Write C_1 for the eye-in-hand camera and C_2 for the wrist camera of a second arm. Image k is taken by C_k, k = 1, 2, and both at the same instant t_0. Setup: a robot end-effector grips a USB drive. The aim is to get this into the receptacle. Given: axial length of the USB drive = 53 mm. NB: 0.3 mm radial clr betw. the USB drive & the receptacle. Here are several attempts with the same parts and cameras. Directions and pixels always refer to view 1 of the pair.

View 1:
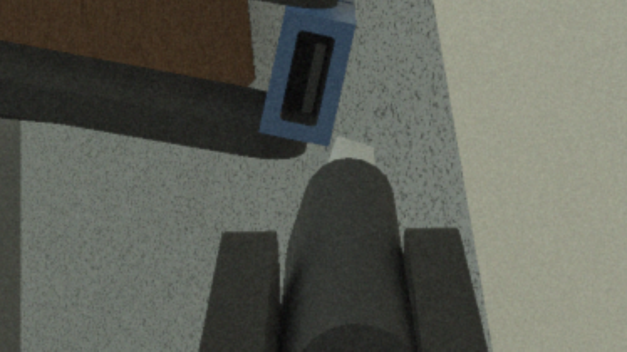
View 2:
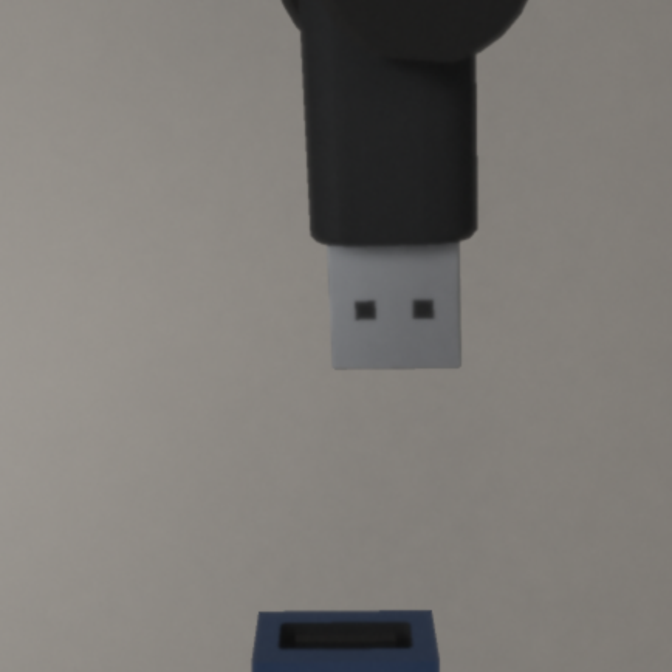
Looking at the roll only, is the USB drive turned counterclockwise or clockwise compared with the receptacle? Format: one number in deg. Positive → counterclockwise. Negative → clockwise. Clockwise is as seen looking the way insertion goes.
-5.9
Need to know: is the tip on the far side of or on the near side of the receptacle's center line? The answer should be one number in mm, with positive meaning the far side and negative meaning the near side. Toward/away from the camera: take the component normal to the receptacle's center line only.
6
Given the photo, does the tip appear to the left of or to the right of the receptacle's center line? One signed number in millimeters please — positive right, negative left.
5
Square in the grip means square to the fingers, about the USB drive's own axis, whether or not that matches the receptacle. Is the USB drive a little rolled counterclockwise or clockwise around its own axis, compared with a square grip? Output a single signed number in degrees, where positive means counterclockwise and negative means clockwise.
-19.1
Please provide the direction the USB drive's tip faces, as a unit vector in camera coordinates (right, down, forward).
[0.00, -0.06, 1.00]

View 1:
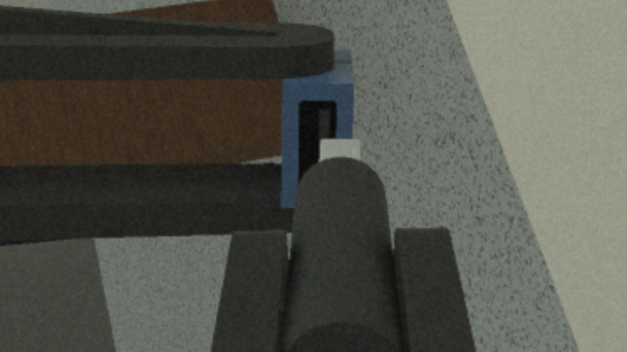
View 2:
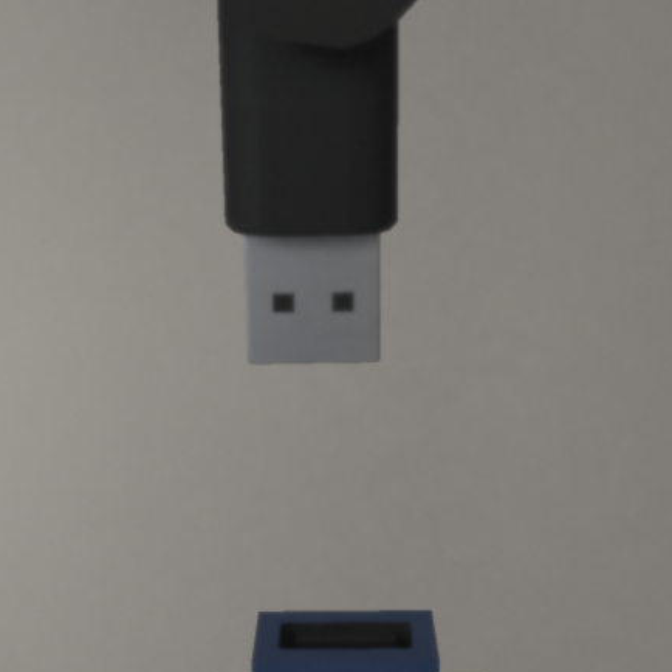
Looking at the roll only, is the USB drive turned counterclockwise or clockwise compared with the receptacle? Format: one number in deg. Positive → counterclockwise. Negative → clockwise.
1.8
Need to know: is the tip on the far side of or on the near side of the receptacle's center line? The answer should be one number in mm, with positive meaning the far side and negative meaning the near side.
-3
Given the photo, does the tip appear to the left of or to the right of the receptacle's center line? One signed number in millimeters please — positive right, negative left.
3
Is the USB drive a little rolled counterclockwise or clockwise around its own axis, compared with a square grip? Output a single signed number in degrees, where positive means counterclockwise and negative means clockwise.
0.0
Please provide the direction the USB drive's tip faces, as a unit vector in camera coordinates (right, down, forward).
[0.00, -0.06, 1.00]

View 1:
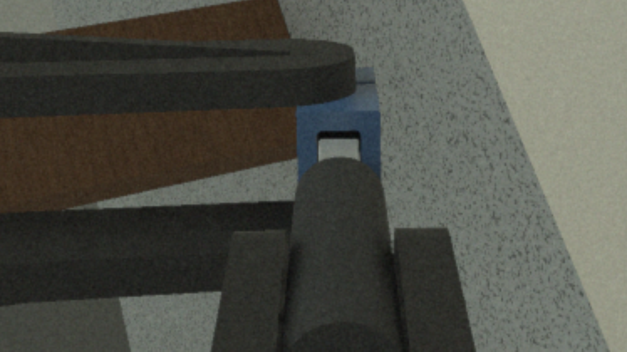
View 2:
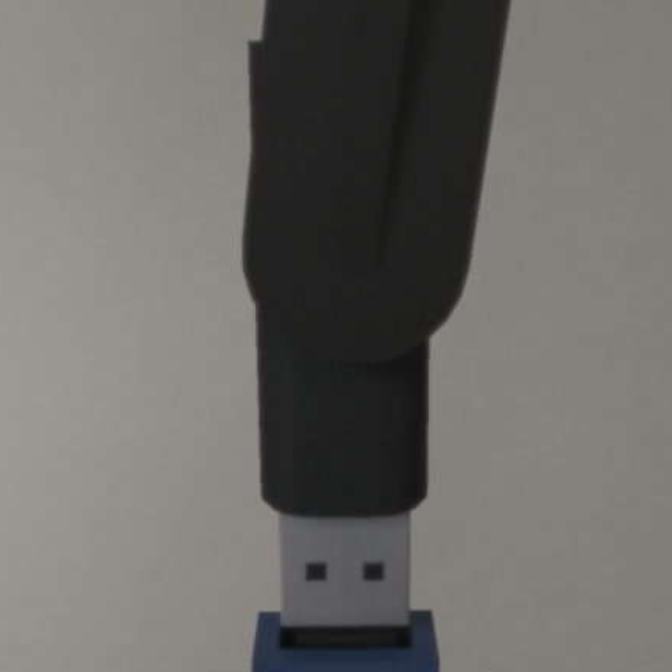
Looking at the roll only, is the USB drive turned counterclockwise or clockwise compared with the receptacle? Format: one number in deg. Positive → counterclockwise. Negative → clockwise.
0.0
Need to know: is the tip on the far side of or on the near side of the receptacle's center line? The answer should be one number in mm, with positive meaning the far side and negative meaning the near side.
0
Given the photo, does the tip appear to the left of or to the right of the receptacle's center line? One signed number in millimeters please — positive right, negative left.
0
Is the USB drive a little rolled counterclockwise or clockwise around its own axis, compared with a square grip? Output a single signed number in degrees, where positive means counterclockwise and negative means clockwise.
0.0
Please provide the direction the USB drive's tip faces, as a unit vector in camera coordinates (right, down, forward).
[0.00, -0.06, 1.00]

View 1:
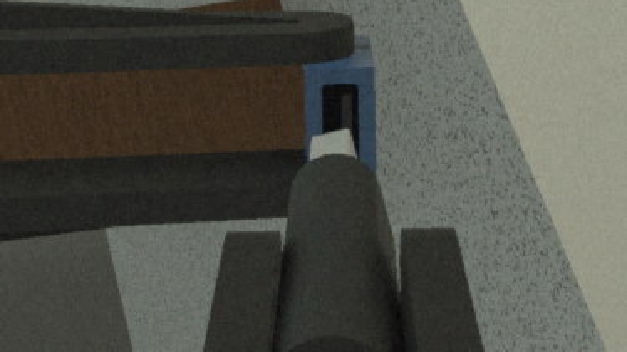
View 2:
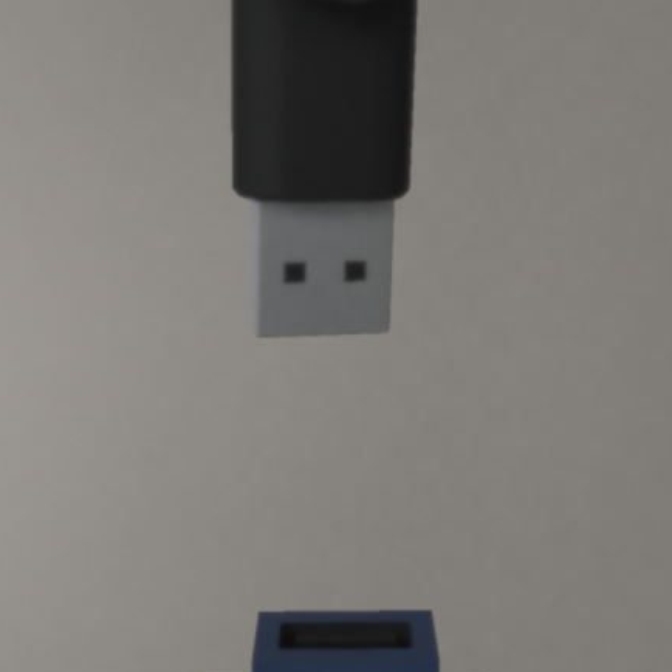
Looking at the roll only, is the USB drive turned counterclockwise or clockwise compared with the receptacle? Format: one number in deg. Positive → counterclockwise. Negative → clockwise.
13.4
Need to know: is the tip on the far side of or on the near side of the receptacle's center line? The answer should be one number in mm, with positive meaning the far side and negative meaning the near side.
-2
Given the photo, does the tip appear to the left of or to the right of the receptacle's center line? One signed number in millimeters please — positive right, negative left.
0
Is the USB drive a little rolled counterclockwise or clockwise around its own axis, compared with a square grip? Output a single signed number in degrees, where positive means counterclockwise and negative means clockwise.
13.4
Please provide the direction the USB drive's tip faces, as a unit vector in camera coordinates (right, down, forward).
[0.01, -0.10, 1.00]

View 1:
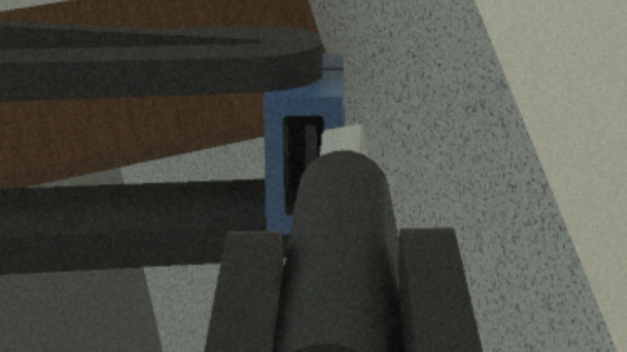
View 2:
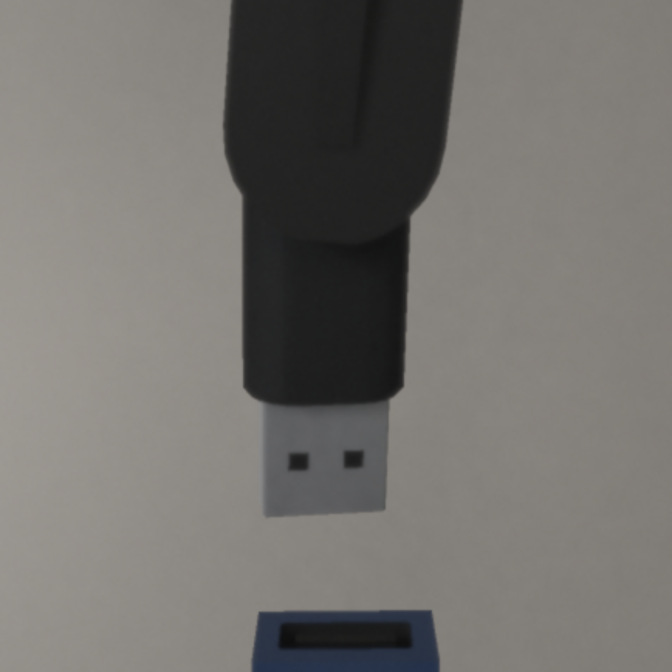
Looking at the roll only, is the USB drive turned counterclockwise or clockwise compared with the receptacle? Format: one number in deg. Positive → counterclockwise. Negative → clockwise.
9.6
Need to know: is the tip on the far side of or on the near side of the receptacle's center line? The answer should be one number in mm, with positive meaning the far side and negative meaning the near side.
-3
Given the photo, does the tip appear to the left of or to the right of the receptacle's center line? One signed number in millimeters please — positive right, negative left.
6
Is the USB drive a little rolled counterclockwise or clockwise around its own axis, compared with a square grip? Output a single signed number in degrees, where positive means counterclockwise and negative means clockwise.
9.7
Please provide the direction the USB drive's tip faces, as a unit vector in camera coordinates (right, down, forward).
[0.04, -0.12, 0.99]
